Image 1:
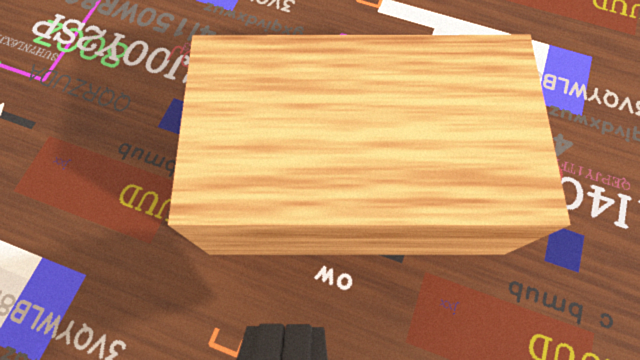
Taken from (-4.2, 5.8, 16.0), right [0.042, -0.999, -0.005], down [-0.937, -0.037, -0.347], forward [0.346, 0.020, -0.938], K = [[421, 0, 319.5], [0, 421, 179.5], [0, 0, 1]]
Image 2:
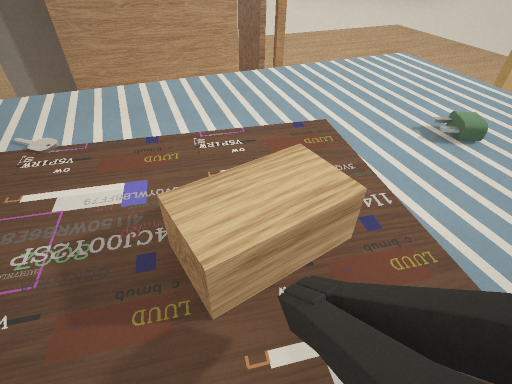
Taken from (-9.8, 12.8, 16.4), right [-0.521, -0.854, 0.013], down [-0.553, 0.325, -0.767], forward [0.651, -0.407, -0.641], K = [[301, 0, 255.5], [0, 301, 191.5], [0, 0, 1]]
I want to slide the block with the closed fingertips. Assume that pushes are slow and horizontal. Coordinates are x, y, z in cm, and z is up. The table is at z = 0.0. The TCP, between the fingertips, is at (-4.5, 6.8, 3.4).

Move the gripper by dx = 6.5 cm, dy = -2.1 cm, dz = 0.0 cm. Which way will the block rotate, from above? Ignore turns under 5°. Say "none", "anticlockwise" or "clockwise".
none

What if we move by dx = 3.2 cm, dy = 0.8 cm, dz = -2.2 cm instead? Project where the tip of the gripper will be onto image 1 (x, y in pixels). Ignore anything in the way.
(275, 247)

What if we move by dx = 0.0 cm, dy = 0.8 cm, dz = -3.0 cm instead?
(271, 345)
